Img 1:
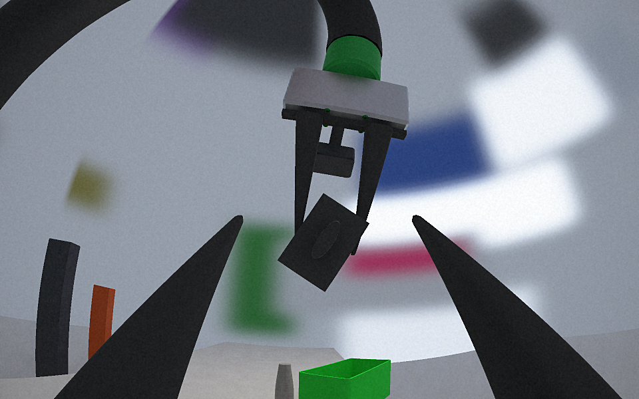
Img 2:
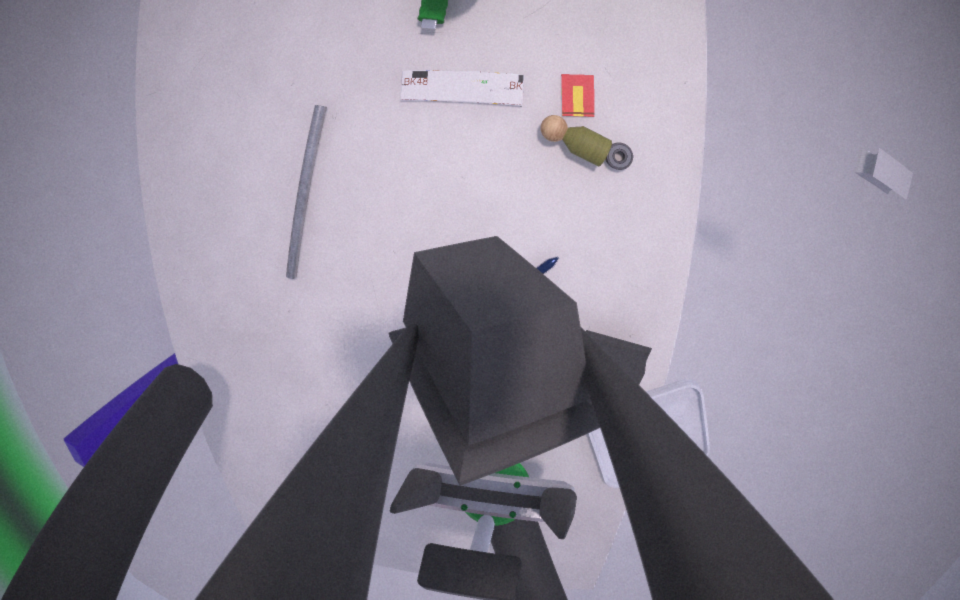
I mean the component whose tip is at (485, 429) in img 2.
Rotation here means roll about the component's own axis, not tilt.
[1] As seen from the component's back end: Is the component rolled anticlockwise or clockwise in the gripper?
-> Anticlockwise

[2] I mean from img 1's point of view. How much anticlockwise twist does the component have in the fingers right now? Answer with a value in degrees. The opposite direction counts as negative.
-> -24
